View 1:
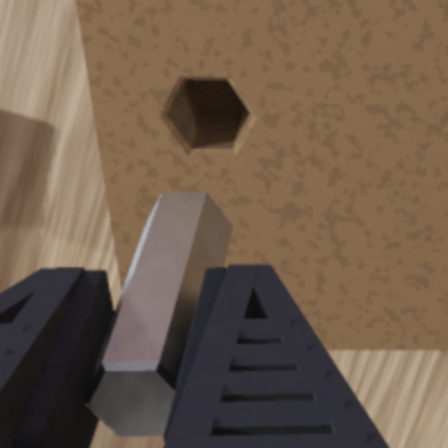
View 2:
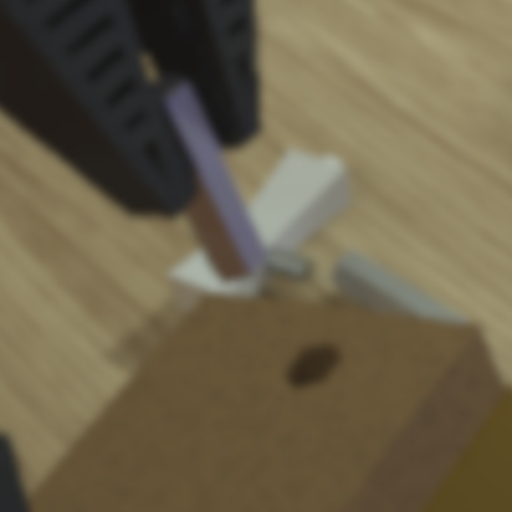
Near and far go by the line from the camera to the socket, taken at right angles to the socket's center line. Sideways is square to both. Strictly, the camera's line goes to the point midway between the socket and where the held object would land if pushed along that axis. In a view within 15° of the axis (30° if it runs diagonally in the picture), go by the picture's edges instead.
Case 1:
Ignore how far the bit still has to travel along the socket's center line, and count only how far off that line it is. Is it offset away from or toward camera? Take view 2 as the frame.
Away

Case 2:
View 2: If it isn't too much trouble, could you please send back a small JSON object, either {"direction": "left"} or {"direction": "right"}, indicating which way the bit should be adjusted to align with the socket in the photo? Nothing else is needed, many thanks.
{"direction": "right"}

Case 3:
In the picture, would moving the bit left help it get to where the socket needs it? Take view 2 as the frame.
No

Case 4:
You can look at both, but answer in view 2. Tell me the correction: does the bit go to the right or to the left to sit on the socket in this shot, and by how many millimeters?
To the right, 2.4 millimeters
